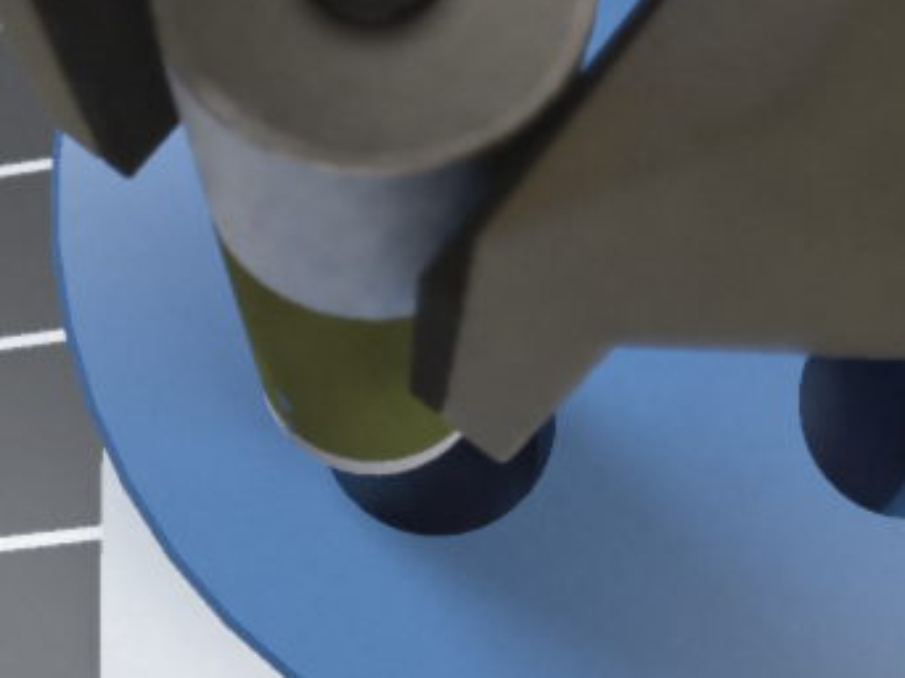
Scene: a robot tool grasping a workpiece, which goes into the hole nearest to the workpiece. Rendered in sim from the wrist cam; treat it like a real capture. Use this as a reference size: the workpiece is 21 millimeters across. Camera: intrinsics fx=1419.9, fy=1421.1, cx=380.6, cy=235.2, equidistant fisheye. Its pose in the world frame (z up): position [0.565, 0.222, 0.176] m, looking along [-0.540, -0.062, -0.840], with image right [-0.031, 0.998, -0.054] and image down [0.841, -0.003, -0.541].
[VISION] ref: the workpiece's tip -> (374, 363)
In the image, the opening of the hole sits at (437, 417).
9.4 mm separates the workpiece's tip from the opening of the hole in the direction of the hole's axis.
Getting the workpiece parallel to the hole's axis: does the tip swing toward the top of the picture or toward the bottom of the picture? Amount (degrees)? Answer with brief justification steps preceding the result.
Tip at (374, 363)
50 mm back along its center line: (373, 139)
If it were straight, that would be at (322, 235)
The difference has a component of 97.6 px toward the top of the picture
At about 16.64 px/mm, that's 97.6 / 16.64 = 5.9 mm
Its rear end leans asin(5.9 / 50) = 7° that way, so its tip points toward the bottom of the picture
=> Up, 7 degrees
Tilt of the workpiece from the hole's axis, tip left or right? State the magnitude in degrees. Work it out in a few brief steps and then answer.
Tip at (374, 363)
50 mm back along its center line: (373, 139)
If it were straight, that would be at (322, 235)
The difference has a component of 50.4 px right
At about 17.2 px/mm, that's 50.4 / 17.2 = 2.9 mm
Its rear end leans asin(2.9 / 50) = 3° that way, so its tip points left
=> Left, 3 degrees
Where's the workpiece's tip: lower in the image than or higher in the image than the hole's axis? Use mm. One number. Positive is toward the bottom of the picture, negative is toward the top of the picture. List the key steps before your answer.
Tip at (374, 363), hole at (437, 417)
Gap along the axis ≈ 9.4 mm
Pushed straight in, it lands at (379, 377)
Its miss has a component of 41.1 px toward the top of the picture
Scale that way ≈ 10.12 px/mm
Offset = 41.1 / 10.12 = 4.1 mm
=> -4.1
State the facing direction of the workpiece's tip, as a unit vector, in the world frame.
[-0.21, -0.06, -0.97]
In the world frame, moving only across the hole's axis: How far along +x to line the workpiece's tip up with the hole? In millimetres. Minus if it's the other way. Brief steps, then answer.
Move right ≈ 5.6 mm, along [-0.01, 1.00, 0.00]
Move toward the bottom of the picture ≈ 4.1 mm, along [0.94, 0.01, -0.33]
x: 5.6 × -0.01 + 4.1 × 0.94 = 3.8 mm
=> 3.8
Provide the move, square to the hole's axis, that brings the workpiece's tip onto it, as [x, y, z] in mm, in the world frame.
[3.8, 5.7, -1.3]
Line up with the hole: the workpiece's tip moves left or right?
Right
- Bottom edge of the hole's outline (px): (437, 536)
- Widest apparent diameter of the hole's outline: 237 px
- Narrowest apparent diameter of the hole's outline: 233 px
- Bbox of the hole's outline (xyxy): [319, 301, 555, 535]
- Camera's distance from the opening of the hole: 13.9 cm
